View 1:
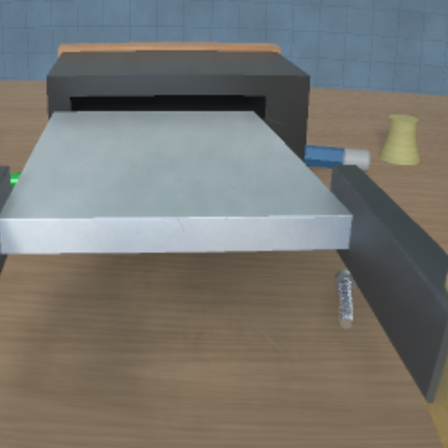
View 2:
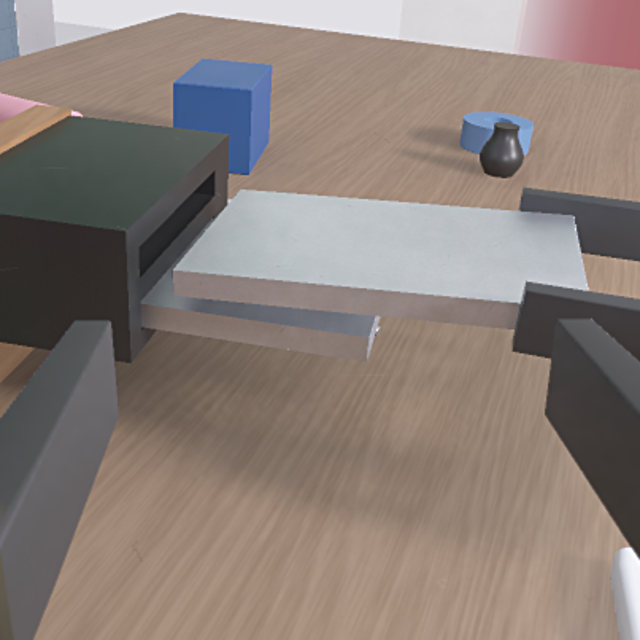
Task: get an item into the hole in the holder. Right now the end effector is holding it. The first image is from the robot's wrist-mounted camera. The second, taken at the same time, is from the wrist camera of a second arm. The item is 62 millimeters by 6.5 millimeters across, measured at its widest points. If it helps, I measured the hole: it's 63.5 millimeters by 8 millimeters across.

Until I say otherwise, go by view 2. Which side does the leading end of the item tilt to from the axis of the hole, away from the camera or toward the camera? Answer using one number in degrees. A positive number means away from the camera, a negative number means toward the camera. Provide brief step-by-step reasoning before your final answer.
If it were straight, the item would be seen about 75° from end-on
It's seen about 74° from end-on
Its tail end leans 75 - 74 = 1° toward the camera, so its leading end points away from the camera
=> 1
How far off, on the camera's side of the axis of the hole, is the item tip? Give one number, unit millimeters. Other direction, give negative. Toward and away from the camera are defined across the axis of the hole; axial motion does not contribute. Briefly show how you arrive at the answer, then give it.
View 2: leading end at (210, 236), hole at (181, 218)
View 1: leading end at (154, 121), hole at (168, 107)
Let g be the gap along the axis, d the offset away from view 2's camera, and s the offset downward in view 2
s ≈ 3.8 mm
In view 2 it looks 8.0 mm out along the axis: 0.95 g + 0.3 d = 8.0
In view 1 it looks -5.4 mm across the axis (right is positive): 0.81 d - 0.59 s = -5.4
Solving: g = 9.7 mm, d = -3.9 mm
=> 3.9
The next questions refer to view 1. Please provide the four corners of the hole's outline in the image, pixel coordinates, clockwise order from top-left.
(70, 96), (266, 95), (265, 119), (71, 120)
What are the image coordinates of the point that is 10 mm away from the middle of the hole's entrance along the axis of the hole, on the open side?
(170, 114)
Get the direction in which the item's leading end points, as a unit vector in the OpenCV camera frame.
[-0.03, -0.33, 0.94]
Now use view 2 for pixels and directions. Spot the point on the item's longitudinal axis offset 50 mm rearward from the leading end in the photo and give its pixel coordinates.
(399, 253)
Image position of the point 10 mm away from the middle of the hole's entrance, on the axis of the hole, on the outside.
(217, 223)
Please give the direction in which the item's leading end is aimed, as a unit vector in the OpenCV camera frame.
[-0.98, -0.11, 0.17]
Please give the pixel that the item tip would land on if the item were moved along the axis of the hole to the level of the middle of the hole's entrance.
(175, 232)
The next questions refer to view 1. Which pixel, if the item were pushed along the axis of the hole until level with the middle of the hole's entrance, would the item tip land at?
(153, 113)
